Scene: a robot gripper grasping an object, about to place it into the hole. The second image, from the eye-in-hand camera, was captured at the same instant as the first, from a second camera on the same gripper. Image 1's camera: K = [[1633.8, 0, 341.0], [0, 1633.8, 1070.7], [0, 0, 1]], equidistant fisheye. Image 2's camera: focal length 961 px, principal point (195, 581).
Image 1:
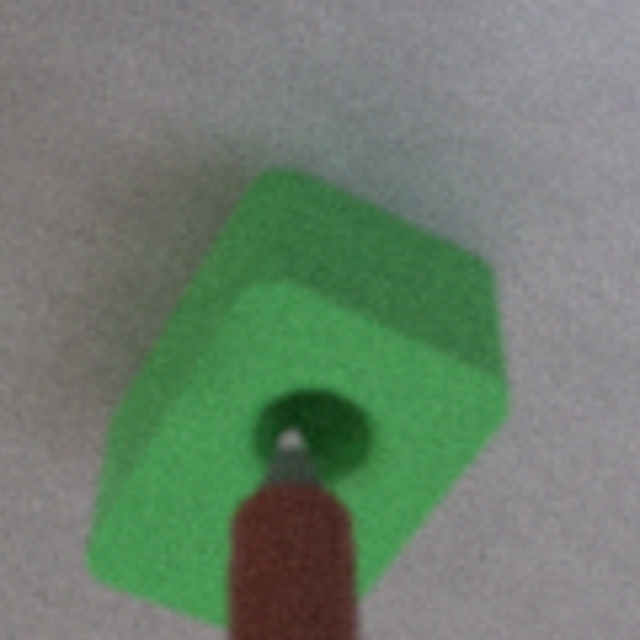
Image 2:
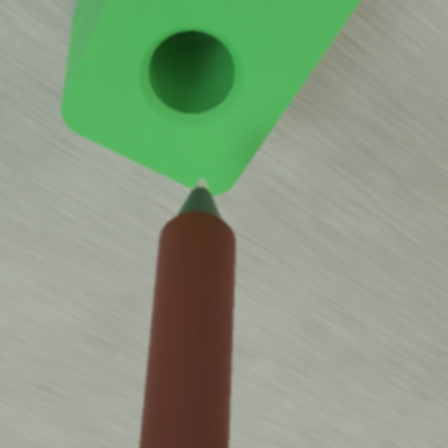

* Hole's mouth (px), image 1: (311, 445)
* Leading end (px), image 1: (291, 436)
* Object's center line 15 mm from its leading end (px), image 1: (292, 519)
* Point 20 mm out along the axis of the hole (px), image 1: (308, 549)
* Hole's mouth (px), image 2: (191, 78)
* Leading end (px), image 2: (201, 181)
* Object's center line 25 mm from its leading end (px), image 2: (195, 277)
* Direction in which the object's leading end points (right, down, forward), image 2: [0.05, -0.86, 0.51]
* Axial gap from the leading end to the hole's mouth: 13 mm
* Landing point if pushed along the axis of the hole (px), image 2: (202, 136)
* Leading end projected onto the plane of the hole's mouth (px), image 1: (294, 372)
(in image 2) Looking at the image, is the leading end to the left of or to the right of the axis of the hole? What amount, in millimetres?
Right, 2 mm
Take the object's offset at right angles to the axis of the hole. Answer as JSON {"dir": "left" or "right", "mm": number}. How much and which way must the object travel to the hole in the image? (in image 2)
{"dir": "left", "mm": 2}
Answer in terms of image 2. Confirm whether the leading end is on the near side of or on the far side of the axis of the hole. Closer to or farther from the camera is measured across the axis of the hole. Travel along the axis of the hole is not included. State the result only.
Far side
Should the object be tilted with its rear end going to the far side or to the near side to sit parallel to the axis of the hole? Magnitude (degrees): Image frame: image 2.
0°
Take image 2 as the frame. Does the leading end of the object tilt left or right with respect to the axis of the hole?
Right
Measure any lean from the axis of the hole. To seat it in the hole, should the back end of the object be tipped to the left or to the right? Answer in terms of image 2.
right
